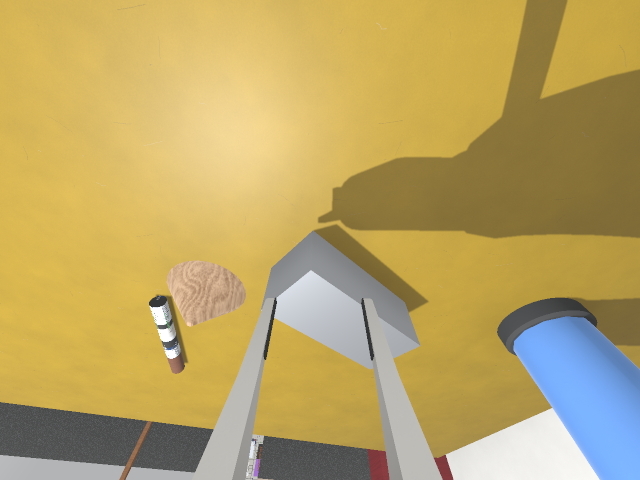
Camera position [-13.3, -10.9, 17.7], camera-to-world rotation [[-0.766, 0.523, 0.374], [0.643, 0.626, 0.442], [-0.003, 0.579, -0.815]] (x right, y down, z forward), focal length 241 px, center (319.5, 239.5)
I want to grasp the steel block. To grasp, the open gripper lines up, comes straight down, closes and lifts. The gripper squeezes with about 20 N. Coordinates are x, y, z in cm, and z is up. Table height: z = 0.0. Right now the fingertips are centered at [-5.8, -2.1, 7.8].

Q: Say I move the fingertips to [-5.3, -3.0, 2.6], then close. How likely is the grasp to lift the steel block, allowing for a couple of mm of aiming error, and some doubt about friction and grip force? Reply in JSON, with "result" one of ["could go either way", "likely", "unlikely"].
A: {"result": "unlikely"}
